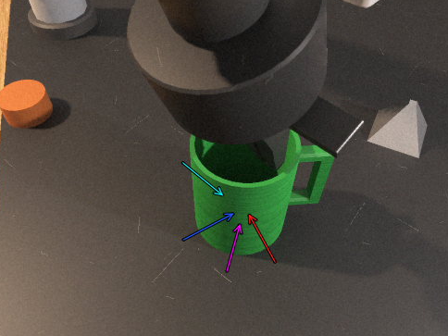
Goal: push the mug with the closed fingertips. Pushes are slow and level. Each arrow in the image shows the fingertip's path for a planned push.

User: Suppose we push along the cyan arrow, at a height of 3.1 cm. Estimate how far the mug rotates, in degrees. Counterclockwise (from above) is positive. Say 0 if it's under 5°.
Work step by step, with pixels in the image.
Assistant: The push goes from (182, 162) to (222, 194).
In the image, it goes mostly right.
The center of mass is at (248, 187). Projected to the push's height, it's at (248, 194).
The push's line passes below the center of mass.
Pushing right, below the center of mass, turns it counterclockwise.
Answer: 25
